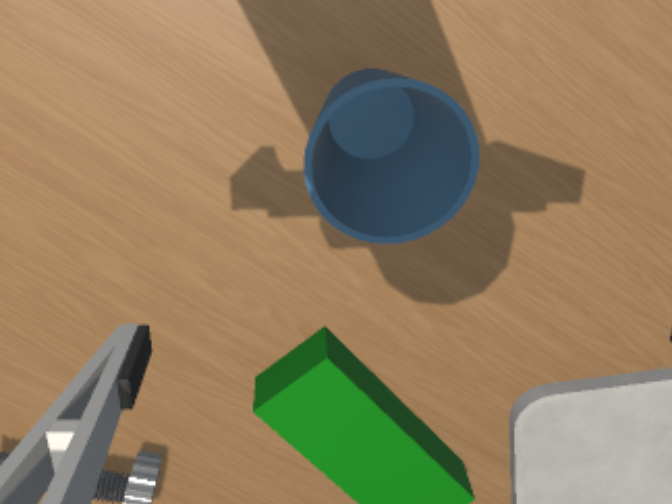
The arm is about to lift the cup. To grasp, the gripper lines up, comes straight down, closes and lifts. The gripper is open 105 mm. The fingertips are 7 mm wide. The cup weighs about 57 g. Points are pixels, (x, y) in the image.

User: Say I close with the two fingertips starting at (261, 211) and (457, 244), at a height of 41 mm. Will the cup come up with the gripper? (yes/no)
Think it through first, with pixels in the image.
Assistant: Way in: clear.
Between the pads: nothing. They close 8 mm to the side of it.
Answer: no
